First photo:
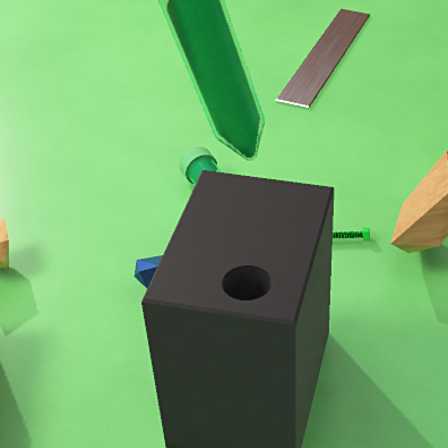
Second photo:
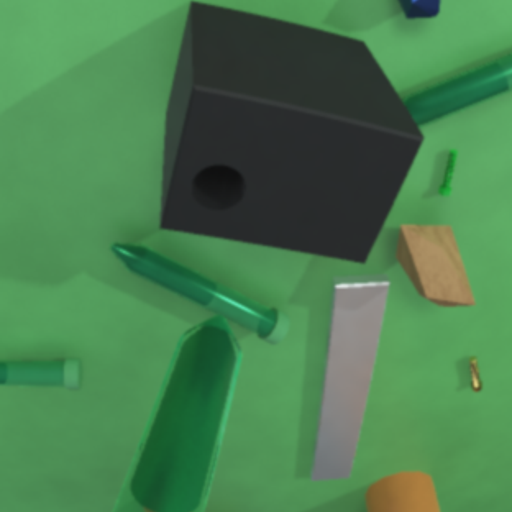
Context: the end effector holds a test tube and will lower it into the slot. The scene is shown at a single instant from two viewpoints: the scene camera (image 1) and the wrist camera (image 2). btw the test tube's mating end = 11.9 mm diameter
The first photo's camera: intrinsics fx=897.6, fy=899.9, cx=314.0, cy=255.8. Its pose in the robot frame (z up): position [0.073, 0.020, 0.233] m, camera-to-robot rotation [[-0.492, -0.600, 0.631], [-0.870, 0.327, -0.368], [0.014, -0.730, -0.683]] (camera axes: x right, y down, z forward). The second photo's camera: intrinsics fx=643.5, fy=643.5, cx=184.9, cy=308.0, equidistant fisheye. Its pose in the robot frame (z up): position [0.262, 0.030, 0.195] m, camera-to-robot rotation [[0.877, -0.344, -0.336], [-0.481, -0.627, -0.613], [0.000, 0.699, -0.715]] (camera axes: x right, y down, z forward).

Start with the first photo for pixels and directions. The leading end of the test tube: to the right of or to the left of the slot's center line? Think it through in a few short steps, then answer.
Tip at [250, 155], slot at [246, 282]
Gap along the axis ≈ 42.5 mm
Pushed straight in, it lands at [256, 286]
Its miss has a component of 9.2 px right
Scale that way ≈ 3.8 px/mm
Offset = 9.2 / 3.8 = 2.4 mm
Answer: Right

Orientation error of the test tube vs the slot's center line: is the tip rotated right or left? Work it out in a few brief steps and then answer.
Tip at [250, 155]
30 mm back along its center line: [214, 60]
If it were straight, that would be at [245, 39]
The difference has a component of 32.2 px left
At about 4.88 px/mm, that's 32.2 / 4.88 = 6.6 mm
Its back end leans asin(6.6 / 30) = 13° that way, so its tip points right
Answer: Right

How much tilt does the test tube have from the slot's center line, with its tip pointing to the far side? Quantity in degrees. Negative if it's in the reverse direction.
+11

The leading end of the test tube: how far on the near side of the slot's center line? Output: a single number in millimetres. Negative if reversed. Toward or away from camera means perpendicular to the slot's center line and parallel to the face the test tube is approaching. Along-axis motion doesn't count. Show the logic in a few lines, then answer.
The first photo: tip at [250, 155], slot at [246, 282]
The second photo: tip at [218, 321], slot at [218, 188]
Let g be the gap along the axis, d the offset away from the first photo's camera, and s the offset to the right in the first photo
s ≈ 2.4 mm
In the first photo it looks 29.1 mm out along the axis: 0.71 g + 0.7 d - 0.01 s = 29.1
In the second photo it looks -1.7 mm across the axis (right is positive): 1.0 d - 0.02 s = -1.7
Solving: g = 42.6 mm, d = -1.7 mm
Answer: +1.7
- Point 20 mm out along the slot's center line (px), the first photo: [243, 225]
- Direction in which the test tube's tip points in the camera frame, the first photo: [0.19, 0.56, 0.81]
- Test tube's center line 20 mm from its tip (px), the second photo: [199, 384]
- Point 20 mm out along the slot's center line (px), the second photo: [222, 238]
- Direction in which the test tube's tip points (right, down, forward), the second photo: [0.21, -0.52, 0.83]
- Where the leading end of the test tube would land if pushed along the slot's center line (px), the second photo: [212, 196]
